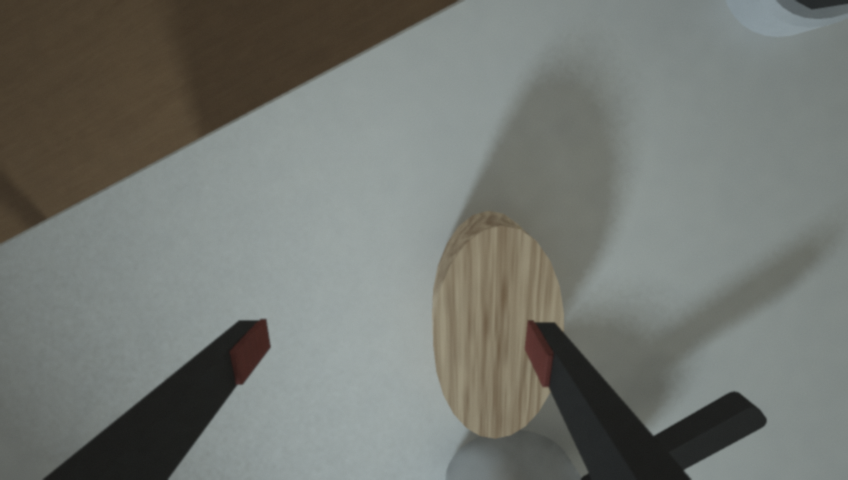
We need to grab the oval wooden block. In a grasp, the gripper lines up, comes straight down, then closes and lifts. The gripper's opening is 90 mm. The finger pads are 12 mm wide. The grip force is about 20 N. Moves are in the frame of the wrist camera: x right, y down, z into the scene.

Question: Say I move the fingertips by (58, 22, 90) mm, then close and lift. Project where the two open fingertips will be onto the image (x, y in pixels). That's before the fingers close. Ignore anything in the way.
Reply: (429, 326) and (571, 327)

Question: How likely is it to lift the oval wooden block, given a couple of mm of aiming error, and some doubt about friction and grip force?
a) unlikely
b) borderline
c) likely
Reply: a
